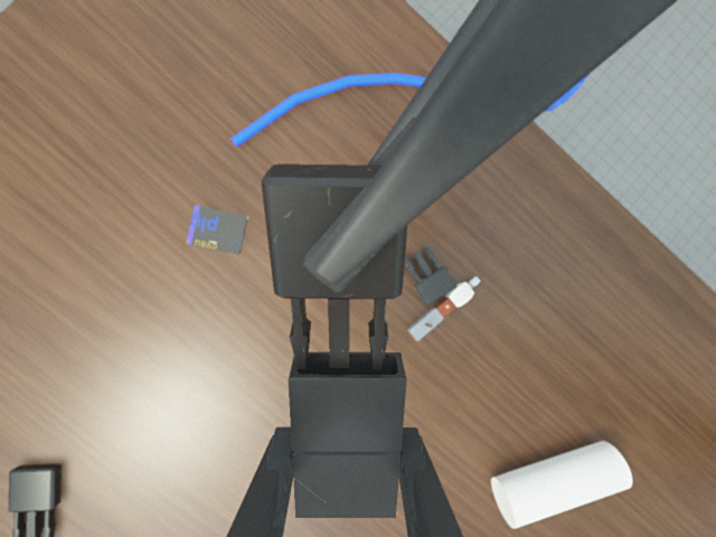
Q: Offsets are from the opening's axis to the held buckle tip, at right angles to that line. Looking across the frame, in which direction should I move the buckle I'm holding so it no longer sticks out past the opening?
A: To the right.
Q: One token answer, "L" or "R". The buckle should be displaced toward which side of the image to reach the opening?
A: R
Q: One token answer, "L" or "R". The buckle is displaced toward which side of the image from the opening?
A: L
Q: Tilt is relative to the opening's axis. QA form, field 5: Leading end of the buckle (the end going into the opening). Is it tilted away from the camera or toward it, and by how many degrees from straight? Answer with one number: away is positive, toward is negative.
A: 9.4°
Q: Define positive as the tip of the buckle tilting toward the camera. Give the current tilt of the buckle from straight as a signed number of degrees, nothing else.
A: -9.4
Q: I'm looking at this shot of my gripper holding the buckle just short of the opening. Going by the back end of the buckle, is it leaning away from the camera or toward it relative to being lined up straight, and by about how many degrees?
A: Toward the camera, 9.4°
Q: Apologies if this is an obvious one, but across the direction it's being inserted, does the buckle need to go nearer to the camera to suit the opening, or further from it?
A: nearer
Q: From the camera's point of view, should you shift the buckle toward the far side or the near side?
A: The near side
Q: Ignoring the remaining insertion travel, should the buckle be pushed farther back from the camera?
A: No.
